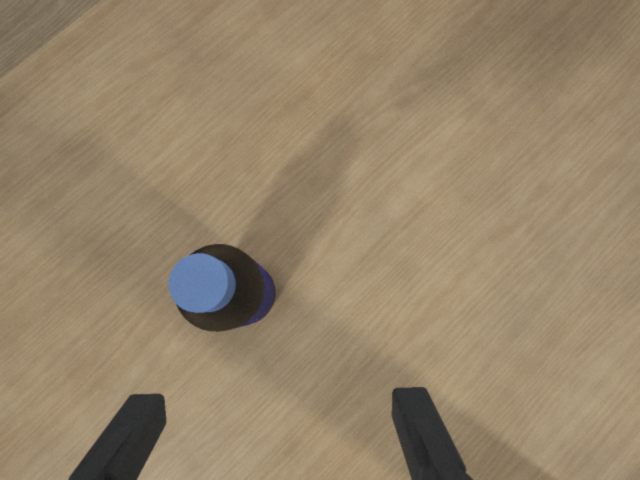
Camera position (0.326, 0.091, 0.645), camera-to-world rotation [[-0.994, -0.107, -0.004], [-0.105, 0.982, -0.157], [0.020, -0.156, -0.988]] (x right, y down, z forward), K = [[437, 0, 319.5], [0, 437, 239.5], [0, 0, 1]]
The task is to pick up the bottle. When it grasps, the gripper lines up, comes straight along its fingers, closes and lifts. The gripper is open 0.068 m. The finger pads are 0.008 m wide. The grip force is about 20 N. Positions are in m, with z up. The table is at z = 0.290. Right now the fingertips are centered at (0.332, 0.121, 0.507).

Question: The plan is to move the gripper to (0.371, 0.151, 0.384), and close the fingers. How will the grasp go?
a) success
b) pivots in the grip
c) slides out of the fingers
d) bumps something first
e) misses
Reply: e

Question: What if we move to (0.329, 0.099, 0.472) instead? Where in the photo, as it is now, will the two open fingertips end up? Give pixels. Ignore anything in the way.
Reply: (212, 331) and (387, 328)

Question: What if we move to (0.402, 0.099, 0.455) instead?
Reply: (50, 311) and (211, 308)

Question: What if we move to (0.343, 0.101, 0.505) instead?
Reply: (143, 339) and (362, 334)

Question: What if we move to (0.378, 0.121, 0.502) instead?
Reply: (24, 390) and (245, 385)

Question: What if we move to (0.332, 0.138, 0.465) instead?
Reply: (193, 431) and (368, 426)

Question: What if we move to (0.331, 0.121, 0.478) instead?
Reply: (194, 391) and (380, 387)

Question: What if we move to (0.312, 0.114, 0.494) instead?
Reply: (242, 385) and (445, 380)
